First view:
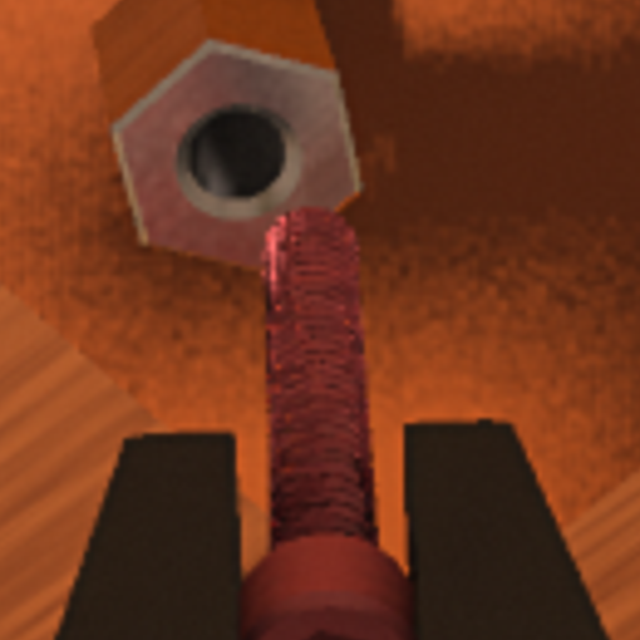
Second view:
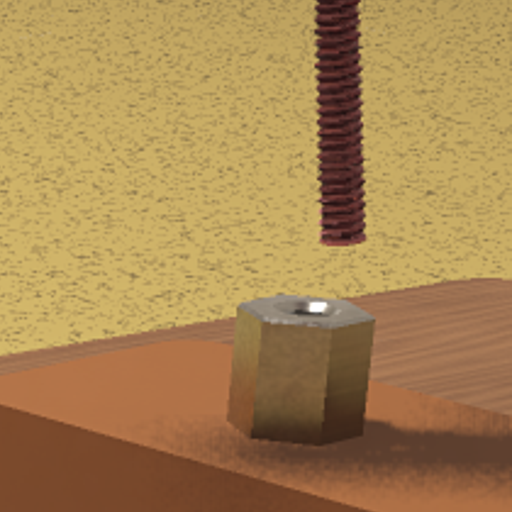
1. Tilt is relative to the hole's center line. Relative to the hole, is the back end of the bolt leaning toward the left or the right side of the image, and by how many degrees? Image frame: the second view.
Toward the left side, 7 degrees
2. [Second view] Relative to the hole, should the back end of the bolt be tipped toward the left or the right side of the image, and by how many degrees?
Toward the right side, 7 degrees
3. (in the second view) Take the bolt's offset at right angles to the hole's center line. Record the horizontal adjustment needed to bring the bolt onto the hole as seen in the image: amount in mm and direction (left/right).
3.1 mm left
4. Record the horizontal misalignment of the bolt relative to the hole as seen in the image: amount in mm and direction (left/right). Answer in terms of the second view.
3.1 mm right
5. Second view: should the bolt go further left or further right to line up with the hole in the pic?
further left
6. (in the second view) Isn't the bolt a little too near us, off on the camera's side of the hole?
Yes
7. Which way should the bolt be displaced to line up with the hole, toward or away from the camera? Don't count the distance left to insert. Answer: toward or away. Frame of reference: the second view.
away
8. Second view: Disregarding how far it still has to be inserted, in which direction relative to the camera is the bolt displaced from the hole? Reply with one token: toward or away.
toward
